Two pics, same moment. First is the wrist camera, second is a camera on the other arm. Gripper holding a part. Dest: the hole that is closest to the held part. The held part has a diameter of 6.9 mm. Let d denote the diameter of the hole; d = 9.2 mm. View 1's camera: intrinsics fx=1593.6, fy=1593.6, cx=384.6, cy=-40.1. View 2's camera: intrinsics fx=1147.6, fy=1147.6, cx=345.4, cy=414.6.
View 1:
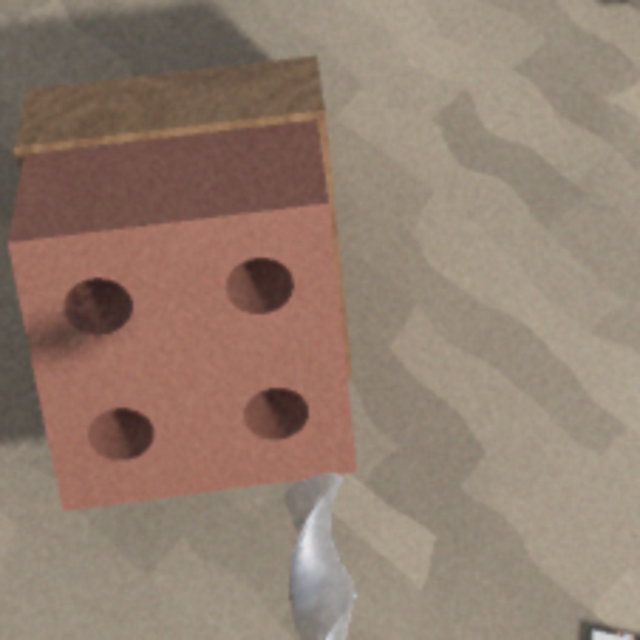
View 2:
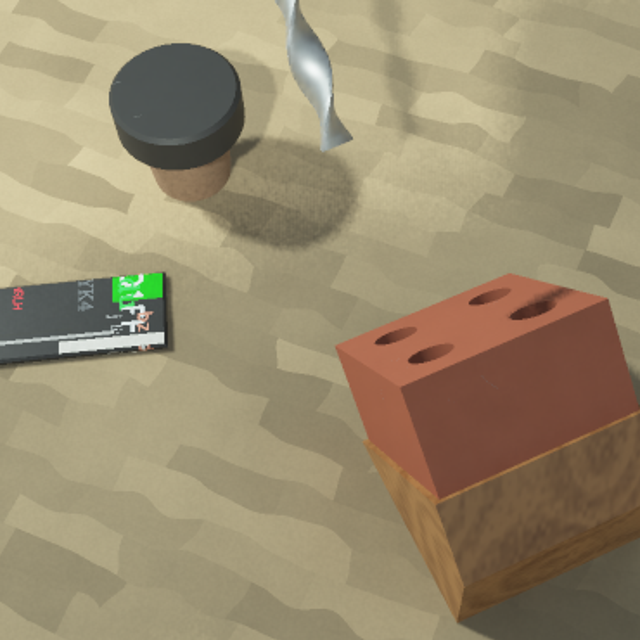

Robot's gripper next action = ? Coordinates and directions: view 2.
Shift the part 4 mm right and 3 mm away from the camera. Then push it straight in.
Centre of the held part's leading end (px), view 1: (312, 487)
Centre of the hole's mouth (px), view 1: (259, 286)
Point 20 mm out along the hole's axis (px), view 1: (266, 381)
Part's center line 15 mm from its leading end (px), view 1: (322, 591)
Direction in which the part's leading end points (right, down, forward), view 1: [-0.11, -0.40, 0.91]
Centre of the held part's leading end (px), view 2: (337, 145)
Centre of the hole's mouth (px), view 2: (431, 353)
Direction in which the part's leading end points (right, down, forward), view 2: [0.33, 0.90, 0.30]
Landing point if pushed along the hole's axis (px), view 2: (413, 364)
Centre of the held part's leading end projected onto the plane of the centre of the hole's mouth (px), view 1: (291, 268)
